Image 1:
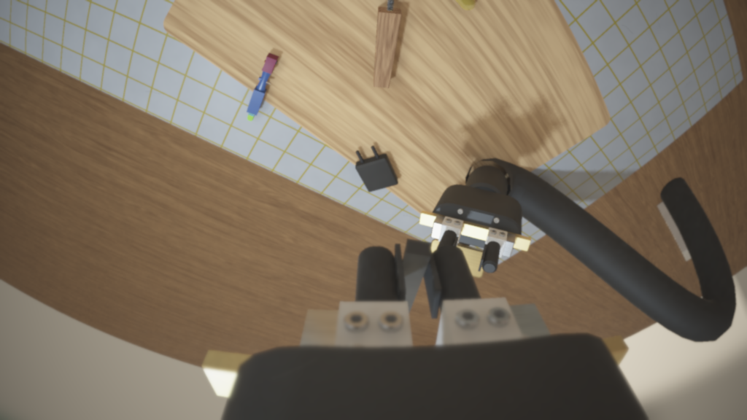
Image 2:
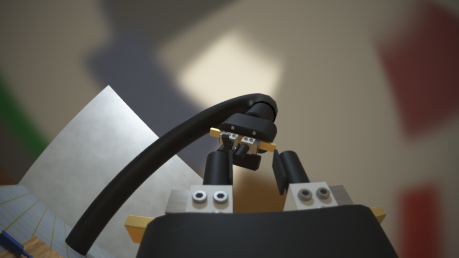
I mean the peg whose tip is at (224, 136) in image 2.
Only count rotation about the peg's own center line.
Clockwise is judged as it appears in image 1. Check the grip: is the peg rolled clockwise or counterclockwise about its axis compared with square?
clockwise
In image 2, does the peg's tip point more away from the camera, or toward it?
toward
